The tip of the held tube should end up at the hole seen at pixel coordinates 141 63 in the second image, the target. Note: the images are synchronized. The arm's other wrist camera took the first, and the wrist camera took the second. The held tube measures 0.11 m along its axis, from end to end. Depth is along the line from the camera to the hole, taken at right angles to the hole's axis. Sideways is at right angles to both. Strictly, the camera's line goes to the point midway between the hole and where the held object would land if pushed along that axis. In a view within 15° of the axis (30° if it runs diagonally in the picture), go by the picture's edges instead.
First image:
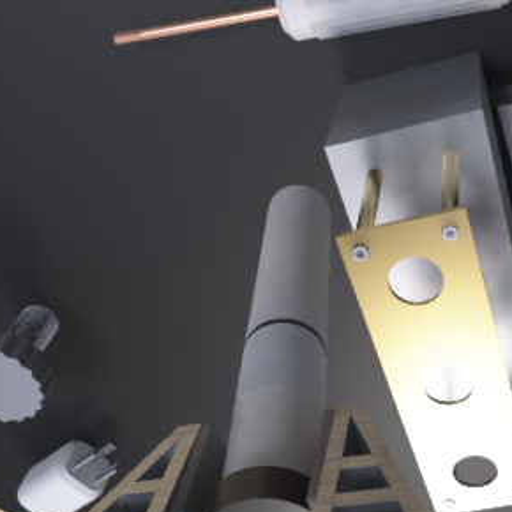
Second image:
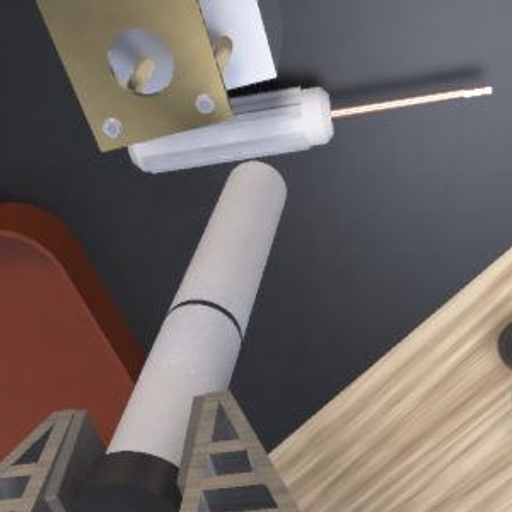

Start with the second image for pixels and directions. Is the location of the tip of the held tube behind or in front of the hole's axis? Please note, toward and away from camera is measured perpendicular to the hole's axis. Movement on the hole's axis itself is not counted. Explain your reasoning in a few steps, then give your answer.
The second image: leading end at [257, 188], hole at [141, 63]
The first image: leading end at [300, 212], hole at [416, 281]
Let g be the gap along the axis, d the offset away from the second image's camera, and s the offset to the right in the second image
s ≈ 35.6 mm
In the second image it looks 8.6 mm out along the axis: 0.35 g + 0.91 d - 0.23 s = 8.6
In the first image it looks -14.4 mm out along the axis: 0.51 g - 0.82 d - 0.25 s = -14.4
Solving: g = 11.7 mm, d = 14.0 mm
So: Behind
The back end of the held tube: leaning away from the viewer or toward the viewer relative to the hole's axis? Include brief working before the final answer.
If it were straight, the held tube would be seen about 25° from end-on
It's seen about 28° from end-on
Its back end leans 28 - 25 = 3° away from the viewer, so its leading end points toward the viewer
So: Away
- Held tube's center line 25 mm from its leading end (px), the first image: [295, 260]
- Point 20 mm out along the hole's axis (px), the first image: [413, 321]
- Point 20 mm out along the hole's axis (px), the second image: [125, 91]
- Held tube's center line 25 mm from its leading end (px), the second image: [238, 238]
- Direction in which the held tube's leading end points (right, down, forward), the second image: [0.12, -0.66, 0.74]
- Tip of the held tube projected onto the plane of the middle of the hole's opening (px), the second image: [260, 168]
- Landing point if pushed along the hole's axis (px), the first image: [306, 192]
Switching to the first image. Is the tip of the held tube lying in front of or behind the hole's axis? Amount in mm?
19.3 mm in front
